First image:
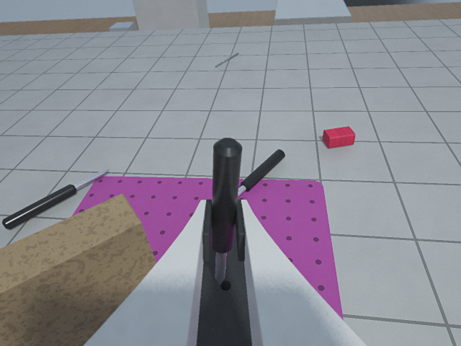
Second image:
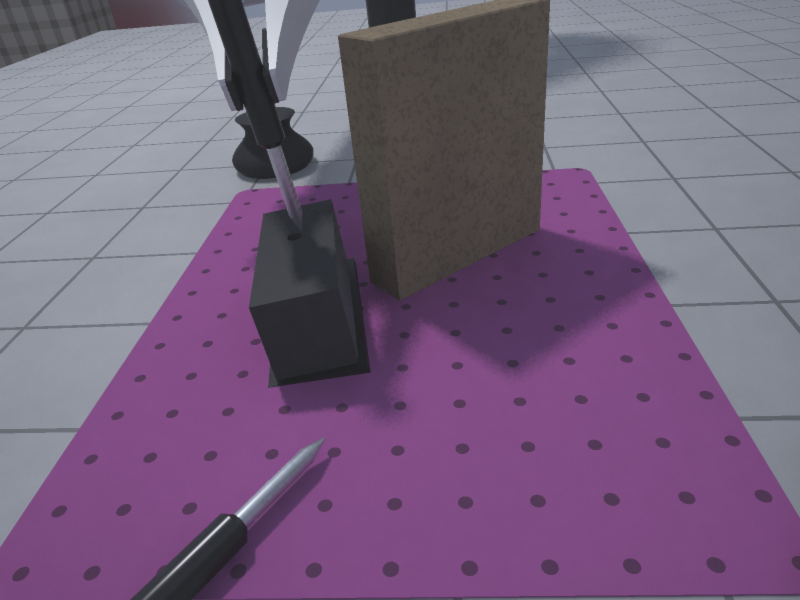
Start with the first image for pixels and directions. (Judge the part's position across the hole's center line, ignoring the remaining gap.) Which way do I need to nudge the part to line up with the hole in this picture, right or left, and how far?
Right, 3.1 mm
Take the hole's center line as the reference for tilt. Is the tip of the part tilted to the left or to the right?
The tip is tilted to the left.
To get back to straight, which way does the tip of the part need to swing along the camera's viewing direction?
Toward the camera
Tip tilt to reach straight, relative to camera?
2° toward the camera.
